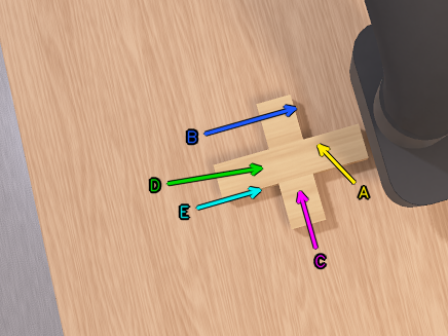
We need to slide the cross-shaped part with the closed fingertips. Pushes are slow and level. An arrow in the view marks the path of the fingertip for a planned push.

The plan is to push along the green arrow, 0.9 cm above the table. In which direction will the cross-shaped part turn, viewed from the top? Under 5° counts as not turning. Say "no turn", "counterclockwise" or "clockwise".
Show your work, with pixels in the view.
The push goes from [168, 183] to [260, 168].
In the view, it goes mostly right.
The center of mass is at [291, 162].
The push's line passes through the center of mass.
Pushing right, through the center of mass, slides it with almost no turn.
Answer: no turn
